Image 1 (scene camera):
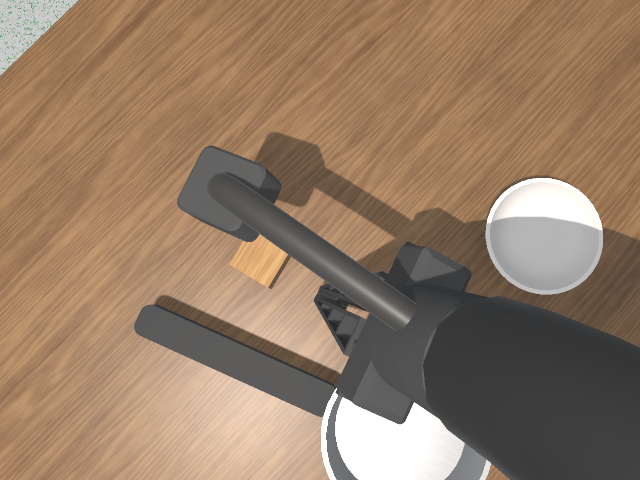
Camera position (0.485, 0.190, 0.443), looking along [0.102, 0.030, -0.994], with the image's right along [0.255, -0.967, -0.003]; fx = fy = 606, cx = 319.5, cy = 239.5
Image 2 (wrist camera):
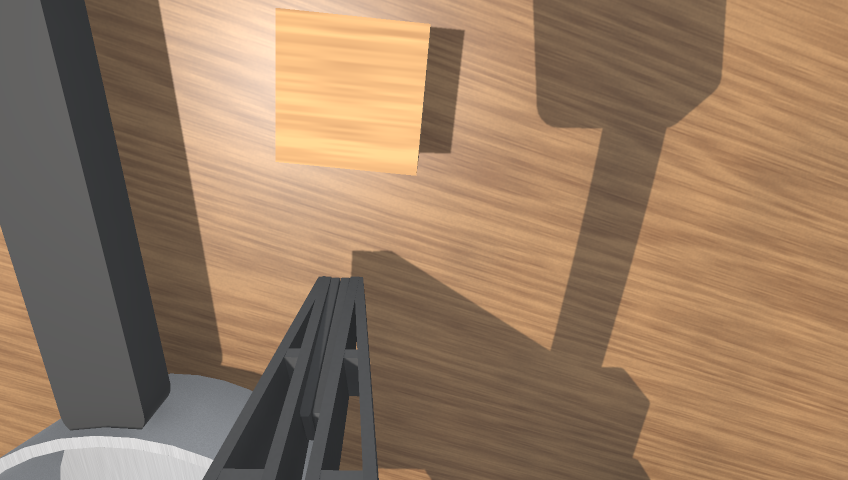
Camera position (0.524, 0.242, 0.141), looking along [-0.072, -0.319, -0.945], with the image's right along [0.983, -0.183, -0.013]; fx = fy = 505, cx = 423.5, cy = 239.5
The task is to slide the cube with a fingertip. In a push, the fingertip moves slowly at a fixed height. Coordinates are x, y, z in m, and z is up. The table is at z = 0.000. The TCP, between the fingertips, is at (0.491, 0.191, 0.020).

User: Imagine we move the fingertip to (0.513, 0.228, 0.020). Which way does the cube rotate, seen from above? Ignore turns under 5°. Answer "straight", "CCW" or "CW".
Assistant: CCW

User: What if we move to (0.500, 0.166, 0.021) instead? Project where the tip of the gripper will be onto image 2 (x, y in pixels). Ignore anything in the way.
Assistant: (394, 366)

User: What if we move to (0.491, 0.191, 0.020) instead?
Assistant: (342, 290)

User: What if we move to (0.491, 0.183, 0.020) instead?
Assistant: (349, 317)

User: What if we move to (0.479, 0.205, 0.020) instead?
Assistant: (285, 248)
